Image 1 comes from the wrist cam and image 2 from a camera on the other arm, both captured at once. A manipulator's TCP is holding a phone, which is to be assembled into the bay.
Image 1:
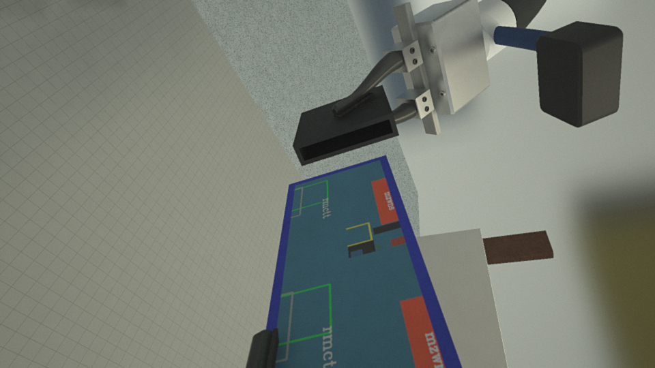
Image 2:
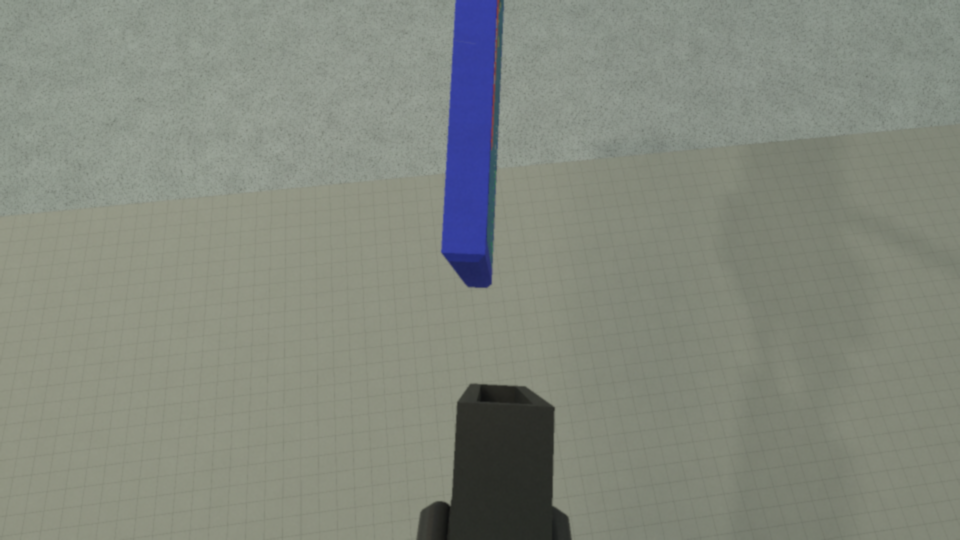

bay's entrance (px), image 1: [345, 140]
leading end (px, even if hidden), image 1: [338, 174]
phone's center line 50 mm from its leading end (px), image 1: [343, 228]
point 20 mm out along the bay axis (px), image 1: [345, 155]
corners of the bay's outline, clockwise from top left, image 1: [298, 148], [389, 119], [393, 132], [304, 161]
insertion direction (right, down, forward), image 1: [0.02, -0.51, 0.86]
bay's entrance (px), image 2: [500, 391]
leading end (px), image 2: [471, 277]
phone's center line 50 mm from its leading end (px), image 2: [481, 79]
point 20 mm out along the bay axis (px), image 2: [504, 299]
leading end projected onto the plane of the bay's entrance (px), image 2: [466, 388]
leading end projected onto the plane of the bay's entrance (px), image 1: [338, 154]

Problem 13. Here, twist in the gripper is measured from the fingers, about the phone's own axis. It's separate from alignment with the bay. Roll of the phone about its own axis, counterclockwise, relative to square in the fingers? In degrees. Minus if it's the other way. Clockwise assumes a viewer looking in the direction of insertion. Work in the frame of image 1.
19

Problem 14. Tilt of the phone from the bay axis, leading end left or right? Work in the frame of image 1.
left

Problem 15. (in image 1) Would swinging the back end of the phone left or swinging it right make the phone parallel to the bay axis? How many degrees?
left, 3°

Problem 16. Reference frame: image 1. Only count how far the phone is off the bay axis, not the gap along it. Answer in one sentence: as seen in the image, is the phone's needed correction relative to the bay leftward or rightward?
Its needed correction is rightward.

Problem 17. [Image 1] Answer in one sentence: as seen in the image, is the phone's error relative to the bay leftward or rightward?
Its error is leftward.

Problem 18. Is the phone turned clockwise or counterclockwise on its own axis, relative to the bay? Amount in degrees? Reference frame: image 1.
clockwise, 2°

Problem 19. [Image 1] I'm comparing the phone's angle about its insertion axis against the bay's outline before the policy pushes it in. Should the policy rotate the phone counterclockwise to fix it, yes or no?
Yes.

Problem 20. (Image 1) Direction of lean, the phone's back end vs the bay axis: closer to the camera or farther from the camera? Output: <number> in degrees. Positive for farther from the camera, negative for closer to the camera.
-1

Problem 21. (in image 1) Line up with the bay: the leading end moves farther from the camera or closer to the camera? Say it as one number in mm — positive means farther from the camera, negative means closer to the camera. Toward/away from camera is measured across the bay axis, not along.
-9.6

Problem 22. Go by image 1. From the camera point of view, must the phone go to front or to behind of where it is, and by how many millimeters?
To front, 9.6 mm

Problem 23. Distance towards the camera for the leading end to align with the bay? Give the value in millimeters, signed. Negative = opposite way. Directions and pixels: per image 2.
7.0

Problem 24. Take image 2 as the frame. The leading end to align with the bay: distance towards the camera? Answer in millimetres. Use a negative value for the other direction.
7.0
